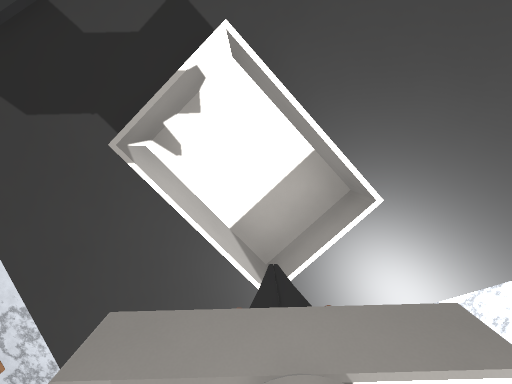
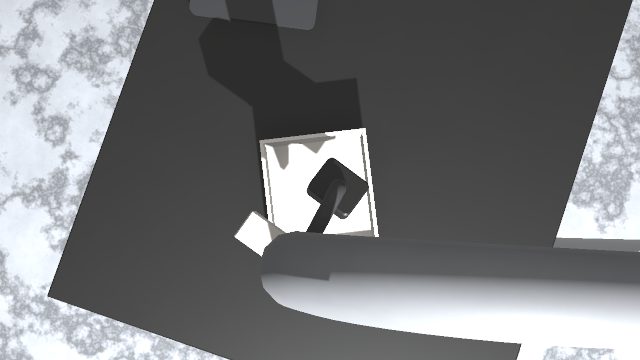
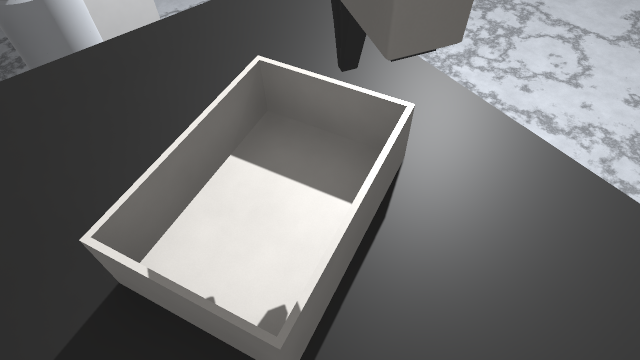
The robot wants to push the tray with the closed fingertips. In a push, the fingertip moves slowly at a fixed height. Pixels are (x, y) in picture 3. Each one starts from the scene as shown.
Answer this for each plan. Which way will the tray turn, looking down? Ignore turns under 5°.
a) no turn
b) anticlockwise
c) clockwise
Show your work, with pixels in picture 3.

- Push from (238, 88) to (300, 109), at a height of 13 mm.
Center of mass: (272, 198)
Looking along the push, its line passes 84 mm left of the center of mass.
Pushing on the left turns it clockwise.
Answer: c

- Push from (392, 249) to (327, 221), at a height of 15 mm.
Center of mass: (272, 198)
Looking along the push, its line passes 1 mm right of the center of mass.
That leaves almost no lever to turn it.
Answer: a

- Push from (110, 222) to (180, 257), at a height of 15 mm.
Center of mass: (272, 198)
Looking along the push, its line passes 59 mm right of the center of mass.
Pushing on the right turns it counterclockwise.
Answer: b
